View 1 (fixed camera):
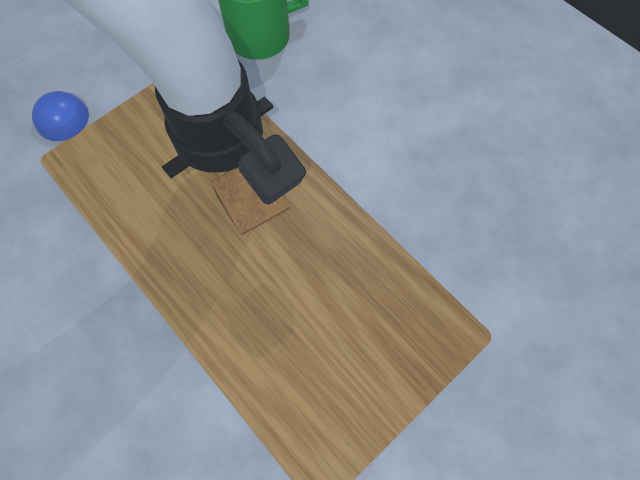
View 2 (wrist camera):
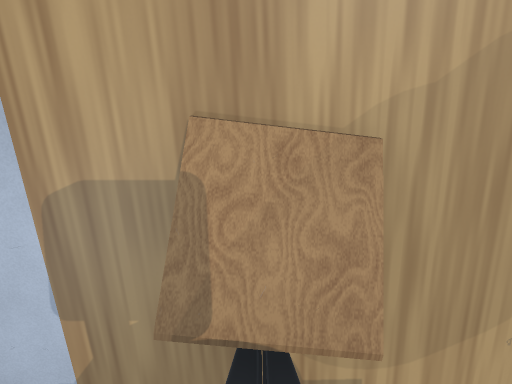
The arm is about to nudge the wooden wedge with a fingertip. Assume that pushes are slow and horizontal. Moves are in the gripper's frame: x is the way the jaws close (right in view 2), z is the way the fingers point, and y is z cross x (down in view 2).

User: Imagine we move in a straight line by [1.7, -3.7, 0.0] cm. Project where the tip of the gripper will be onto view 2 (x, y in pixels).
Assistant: [317, 246]

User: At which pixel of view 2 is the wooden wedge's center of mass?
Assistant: [273, 243]

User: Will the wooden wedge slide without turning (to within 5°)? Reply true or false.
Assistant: false

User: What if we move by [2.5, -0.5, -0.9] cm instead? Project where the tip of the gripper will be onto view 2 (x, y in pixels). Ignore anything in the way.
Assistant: [343, 354]
